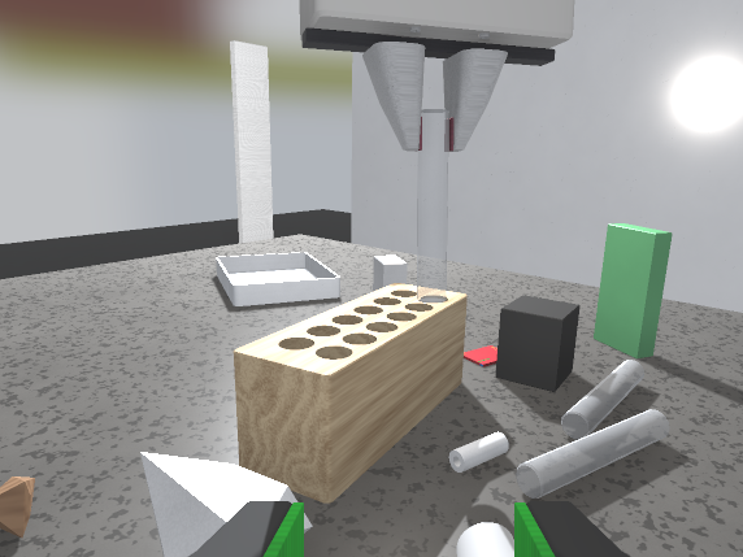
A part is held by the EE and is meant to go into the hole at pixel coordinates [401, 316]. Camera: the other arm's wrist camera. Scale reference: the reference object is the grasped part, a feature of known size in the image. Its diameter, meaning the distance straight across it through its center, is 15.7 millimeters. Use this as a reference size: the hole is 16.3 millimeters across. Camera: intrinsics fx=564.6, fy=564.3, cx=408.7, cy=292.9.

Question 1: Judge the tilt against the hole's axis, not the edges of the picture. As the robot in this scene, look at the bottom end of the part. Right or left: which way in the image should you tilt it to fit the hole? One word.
left

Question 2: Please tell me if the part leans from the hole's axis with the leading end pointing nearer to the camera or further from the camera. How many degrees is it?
5° nearer

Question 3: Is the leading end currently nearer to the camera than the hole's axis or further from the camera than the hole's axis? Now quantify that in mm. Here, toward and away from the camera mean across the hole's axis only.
Unclear from this view: somewhere between 0 mm and 10 mm further. I'd look again from closer, or from another side.

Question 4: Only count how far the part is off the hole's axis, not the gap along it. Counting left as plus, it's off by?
-16 mm

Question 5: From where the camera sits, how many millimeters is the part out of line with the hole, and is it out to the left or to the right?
16 mm, to the right

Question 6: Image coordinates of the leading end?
[431, 300]

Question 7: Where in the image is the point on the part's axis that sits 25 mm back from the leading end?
[432, 254]

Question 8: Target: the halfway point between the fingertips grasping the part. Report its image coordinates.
[433, 151]

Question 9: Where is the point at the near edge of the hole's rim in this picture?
[400, 321]

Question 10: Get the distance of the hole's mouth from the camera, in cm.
30.2 cm

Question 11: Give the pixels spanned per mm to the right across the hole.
1.9

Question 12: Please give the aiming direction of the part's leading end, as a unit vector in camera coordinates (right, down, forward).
[0.00, 0.98, 0.19]

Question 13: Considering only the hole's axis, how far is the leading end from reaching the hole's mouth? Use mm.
8 mm

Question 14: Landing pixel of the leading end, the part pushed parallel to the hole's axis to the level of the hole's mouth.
[431, 315]

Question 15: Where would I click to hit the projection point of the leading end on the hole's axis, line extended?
[402, 301]
